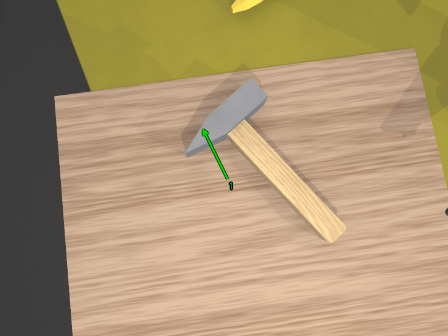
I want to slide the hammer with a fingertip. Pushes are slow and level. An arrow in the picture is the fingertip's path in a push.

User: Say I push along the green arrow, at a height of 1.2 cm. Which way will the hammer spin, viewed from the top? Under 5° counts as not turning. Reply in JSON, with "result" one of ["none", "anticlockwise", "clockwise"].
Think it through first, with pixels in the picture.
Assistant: The push goes from (227, 178) to (203, 130).
In the picture, it goes mostly up.
The center of mass is at (234, 122).
The push's line passes left of the center of mass.
Pushing up, left of the center of mass, turns it clockwise.
Answer: {"result": "clockwise"}
